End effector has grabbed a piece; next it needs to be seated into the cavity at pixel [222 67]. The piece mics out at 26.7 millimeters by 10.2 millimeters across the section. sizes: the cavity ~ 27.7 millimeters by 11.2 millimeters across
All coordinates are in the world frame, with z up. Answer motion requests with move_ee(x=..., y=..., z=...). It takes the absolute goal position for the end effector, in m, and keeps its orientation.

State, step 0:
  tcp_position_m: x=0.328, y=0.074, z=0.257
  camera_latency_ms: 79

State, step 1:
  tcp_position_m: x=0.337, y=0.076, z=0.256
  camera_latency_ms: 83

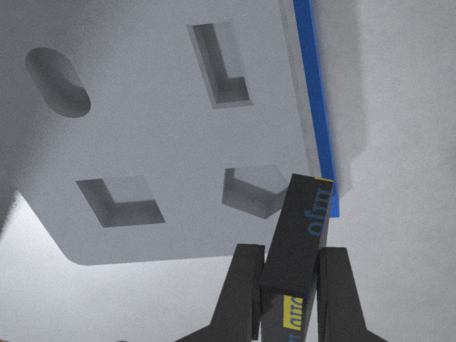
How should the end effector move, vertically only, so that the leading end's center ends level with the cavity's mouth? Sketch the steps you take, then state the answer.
Now at x=0.337, y=0.076, z=0.256
Move by x=0.000, y=0.000, z=-0.045
x: 0.337 + 0.000 = 0.337
y: 0.076 + 0.000 = 0.076
z: 0.256 - 0.045 = 0.211
=> move_ee(x=0.337, y=0.076, z=0.211)

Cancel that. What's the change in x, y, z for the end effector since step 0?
x=0.009, y=0.002, z=-0.001

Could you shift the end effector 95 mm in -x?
move_ee(x=0.242, y=0.076, z=0.256)
